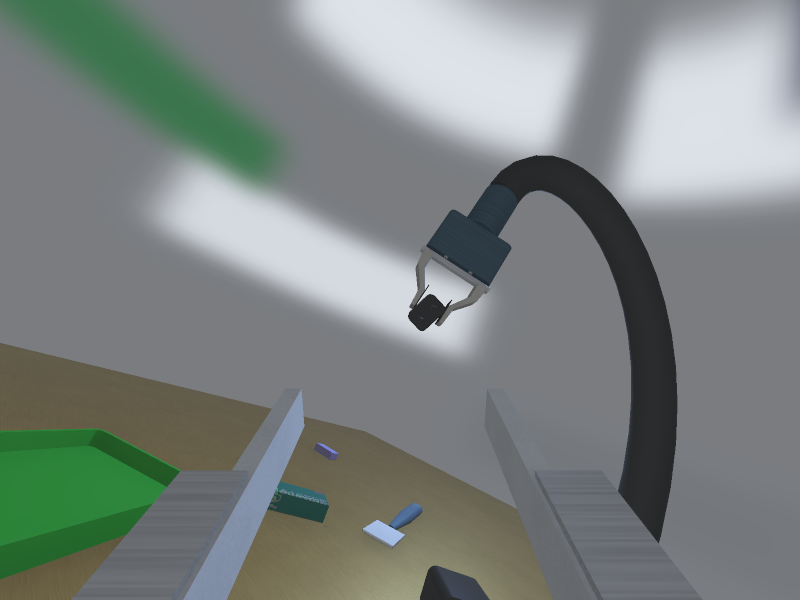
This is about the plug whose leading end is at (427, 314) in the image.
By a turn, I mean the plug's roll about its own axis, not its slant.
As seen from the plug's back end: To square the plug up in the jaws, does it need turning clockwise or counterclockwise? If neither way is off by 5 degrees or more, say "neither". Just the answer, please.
Clockwise
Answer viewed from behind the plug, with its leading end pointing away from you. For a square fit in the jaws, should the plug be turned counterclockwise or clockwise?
Clockwise
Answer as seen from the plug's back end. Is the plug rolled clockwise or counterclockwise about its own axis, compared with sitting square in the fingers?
Counterclockwise
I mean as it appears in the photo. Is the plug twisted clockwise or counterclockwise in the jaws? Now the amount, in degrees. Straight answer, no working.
Clockwise, 14 degrees
